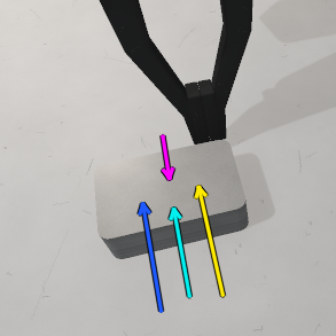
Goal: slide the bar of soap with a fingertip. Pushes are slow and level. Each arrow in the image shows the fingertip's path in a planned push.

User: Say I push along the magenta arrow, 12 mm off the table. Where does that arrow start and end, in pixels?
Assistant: From (162, 136) to (169, 178)

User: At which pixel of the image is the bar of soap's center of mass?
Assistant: (172, 197)

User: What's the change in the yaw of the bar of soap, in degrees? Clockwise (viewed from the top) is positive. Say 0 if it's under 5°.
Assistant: 0
